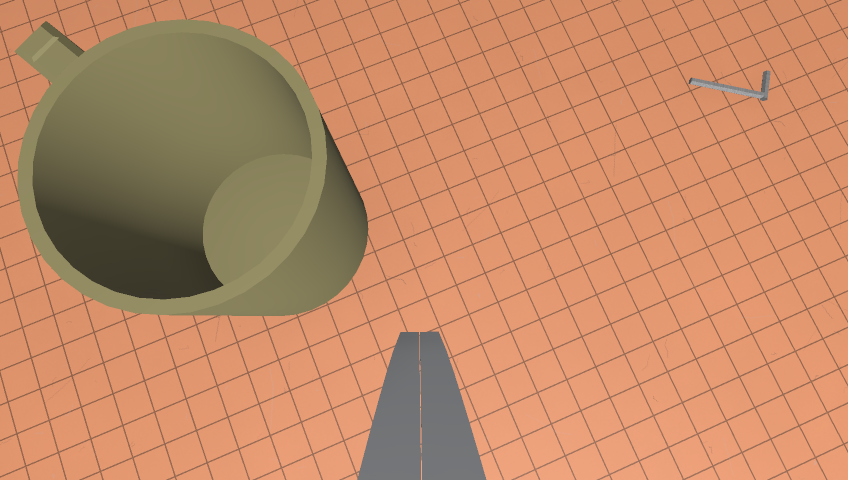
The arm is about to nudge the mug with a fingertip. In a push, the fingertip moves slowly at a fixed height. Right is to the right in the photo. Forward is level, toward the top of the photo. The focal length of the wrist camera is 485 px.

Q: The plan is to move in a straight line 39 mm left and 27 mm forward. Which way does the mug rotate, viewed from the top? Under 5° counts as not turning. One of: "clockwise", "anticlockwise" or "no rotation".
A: no rotation
